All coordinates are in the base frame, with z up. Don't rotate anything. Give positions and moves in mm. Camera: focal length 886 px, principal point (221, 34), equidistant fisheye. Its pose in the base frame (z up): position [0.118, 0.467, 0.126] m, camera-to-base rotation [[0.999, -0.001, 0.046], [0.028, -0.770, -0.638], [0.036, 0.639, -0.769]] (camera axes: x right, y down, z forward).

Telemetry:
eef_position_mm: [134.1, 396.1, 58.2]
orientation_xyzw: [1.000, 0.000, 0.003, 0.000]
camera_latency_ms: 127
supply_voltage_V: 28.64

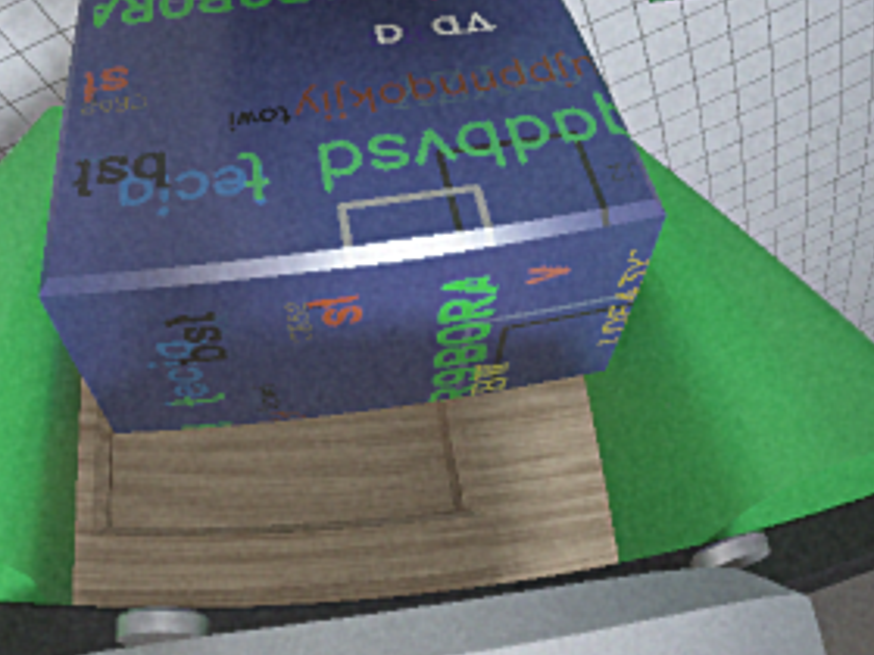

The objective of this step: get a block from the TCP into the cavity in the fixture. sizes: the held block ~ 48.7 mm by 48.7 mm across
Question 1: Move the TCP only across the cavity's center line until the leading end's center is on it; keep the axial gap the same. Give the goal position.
[131.0, 396.1, 53.8]
